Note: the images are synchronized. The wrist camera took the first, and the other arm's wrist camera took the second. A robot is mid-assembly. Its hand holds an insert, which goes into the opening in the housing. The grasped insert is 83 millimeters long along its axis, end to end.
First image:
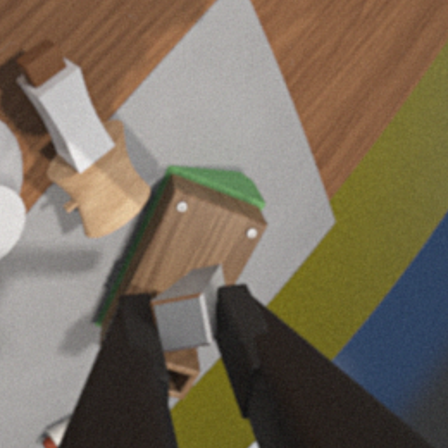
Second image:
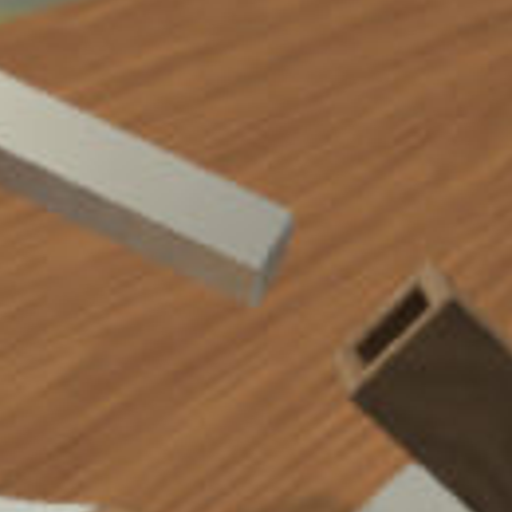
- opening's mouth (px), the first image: (173, 381)
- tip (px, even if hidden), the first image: (209, 280)
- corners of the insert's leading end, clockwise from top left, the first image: (194, 270), (219, 265), (224, 290), (199, 295)
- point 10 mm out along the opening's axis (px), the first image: (174, 400)
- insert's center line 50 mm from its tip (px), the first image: (196, 300)
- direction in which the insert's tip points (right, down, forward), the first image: [0.25, 0.09, 0.96]
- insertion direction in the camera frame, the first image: [0.05, -0.35, 0.93]
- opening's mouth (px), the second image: (388, 326)
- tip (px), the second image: (276, 262)
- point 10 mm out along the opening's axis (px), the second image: (323, 264)
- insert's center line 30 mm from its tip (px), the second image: (59, 158)
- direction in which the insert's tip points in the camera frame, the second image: [0.90, 0.43, 0.03]
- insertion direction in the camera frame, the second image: [0.66, 0.64, 0.39]
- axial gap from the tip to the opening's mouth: 2.4 mm
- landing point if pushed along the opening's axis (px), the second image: (290, 275)
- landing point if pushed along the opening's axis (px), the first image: (208, 276)
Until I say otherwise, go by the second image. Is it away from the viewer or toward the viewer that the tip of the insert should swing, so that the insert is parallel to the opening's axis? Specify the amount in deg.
away, 22°
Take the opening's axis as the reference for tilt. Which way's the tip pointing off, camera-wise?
Toward the camera.
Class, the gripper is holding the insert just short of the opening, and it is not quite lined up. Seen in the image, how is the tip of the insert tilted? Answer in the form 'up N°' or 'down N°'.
up 18°
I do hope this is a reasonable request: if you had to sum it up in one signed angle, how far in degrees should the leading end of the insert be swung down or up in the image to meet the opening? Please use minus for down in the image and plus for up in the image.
-18°
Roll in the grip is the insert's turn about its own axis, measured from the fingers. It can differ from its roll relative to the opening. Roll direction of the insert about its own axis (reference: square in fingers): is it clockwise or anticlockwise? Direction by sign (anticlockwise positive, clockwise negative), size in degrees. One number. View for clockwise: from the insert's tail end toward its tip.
7
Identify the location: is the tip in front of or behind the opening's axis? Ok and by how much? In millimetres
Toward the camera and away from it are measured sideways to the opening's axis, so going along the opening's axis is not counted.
behind, 47.6 mm
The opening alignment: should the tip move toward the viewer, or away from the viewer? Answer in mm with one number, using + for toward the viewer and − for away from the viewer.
47.6
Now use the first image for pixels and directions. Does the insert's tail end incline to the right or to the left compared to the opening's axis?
left
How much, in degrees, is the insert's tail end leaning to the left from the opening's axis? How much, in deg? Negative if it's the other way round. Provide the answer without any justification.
7
